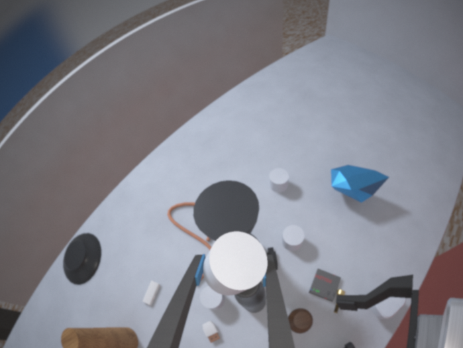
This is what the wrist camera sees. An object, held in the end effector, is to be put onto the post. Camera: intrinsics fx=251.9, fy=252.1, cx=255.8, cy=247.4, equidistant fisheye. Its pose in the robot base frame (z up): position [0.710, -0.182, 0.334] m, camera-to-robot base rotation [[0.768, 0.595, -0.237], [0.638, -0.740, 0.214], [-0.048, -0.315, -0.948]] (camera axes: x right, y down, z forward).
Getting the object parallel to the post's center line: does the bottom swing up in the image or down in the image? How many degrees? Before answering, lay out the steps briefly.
Bottom at [227, 270]
20 mm back along its center line: [236, 262]
If it were straight, that would be at [221, 261]
The difference has a component of 0.5 px down in the image
At about 1.96 px/mm, that's 0.5 / 1.96 = 0.3 mm
Its tail end leans asin(0.3 / 20) = 1° that way, so its bottom points up in the image
So: down, 1 deg
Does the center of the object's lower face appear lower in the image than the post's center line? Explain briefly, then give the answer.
Bottom at [227, 270], post at [245, 284]
Gap along the axis ≈ 67.3 mm
Pushed straight on, it lands at [240, 289]
Its miss has a component of 5.1 px down in the image
Scale that way ≈ 1.19 px/mm
Offset = 5.1 / 1.19 = 4.3 mm
So: yes
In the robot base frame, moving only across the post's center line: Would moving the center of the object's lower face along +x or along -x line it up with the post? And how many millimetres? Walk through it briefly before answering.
Move right ≈ 3.9 mm, along [0.77, 0.64, 0.00]
Move down in the image ≈ -4.3 mm, along [0.64, -0.77, 0.00]
x: 3.9 × 0.77 + -4.3 × 0.64 = 0.3 mm
So: +x, 0.3 mm
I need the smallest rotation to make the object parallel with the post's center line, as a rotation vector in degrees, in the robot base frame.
[13, -17, 0]
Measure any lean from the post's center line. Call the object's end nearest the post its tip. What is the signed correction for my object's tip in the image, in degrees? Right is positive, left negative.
22°
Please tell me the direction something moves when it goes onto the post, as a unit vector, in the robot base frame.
[0.00, 0.00, -1.00]
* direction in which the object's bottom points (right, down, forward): [-0.33, 0.28, 0.90]
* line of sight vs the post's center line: 11 deg
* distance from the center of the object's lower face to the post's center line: 5.8 mm
